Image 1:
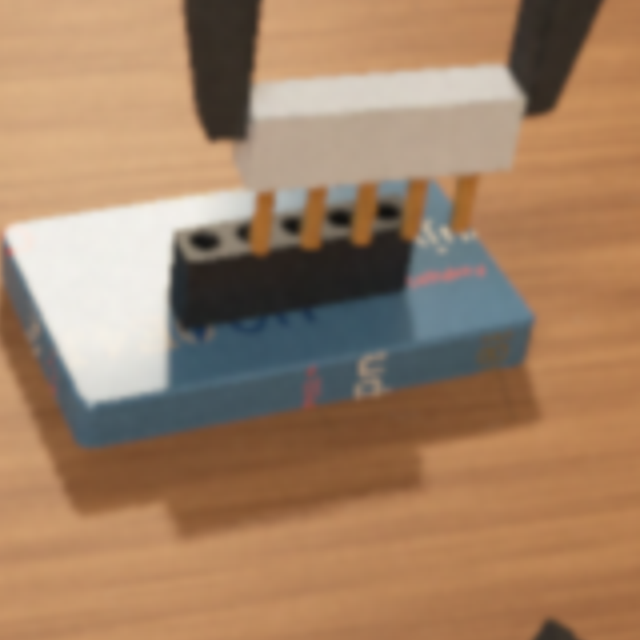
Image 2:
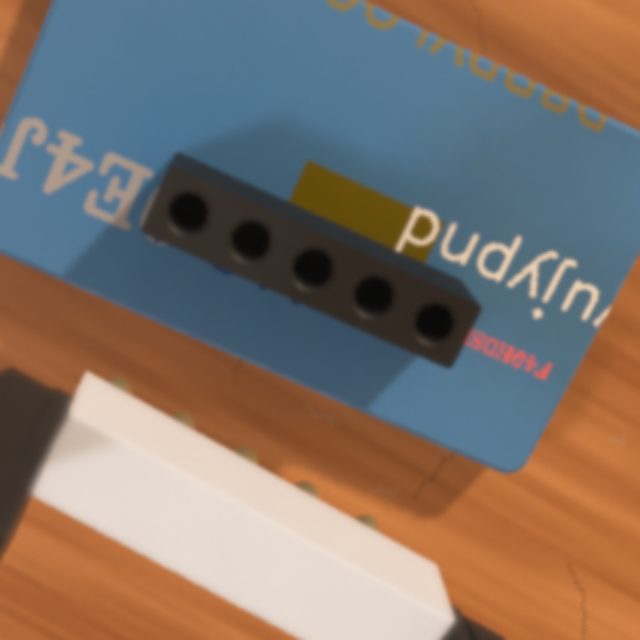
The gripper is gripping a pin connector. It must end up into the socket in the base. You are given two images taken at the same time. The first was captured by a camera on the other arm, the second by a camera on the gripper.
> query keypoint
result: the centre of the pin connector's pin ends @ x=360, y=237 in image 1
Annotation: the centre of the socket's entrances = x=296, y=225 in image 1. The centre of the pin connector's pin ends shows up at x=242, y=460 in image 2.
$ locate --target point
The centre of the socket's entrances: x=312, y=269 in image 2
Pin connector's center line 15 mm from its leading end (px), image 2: x=242, y=509
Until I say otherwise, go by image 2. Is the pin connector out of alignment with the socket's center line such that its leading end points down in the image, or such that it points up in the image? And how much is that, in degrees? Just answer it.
0°
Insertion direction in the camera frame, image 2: [0.00, -0.26, 0.97]
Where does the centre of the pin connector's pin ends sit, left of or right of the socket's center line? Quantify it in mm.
8.2 mm left
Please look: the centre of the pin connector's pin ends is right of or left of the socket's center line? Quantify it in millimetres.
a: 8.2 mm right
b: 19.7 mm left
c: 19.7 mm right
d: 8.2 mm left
d
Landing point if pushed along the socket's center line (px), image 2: x=243, y=424
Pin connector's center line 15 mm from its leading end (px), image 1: x=372, y=157
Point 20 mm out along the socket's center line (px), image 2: x=322, y=307
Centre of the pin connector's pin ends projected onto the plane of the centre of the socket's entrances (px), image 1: x=349, y=304
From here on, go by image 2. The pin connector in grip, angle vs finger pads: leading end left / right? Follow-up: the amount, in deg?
0°
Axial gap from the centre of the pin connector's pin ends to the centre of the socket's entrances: 13.2 mm
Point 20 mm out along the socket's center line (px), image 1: x=310, y=125
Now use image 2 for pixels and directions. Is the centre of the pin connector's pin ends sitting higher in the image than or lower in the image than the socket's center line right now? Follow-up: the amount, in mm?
19.1 mm lower
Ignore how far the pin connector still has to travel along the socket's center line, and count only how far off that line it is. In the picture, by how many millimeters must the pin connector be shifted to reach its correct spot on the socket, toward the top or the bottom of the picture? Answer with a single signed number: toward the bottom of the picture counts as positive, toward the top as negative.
-19.1 mm
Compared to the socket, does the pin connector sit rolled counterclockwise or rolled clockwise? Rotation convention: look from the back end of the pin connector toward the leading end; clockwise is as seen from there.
Clockwise
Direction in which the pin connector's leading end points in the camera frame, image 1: [-0.09, 0.79, 0.61]
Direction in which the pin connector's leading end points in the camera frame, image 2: [0.00, -0.26, 0.97]
